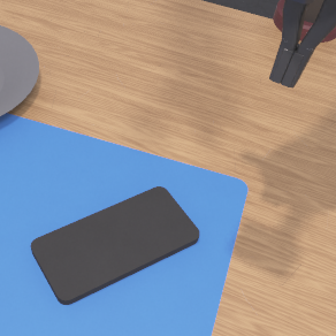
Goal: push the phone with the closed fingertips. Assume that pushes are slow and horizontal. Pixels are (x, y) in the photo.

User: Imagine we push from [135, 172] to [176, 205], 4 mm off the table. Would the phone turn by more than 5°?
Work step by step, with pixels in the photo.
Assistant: In the photo, it goes mostly right.
The center of mass is at [116, 241].
The push's line passes above the center of mass.
Pushing right, above the center of mass, turns it clockwise.
Answer: Yes
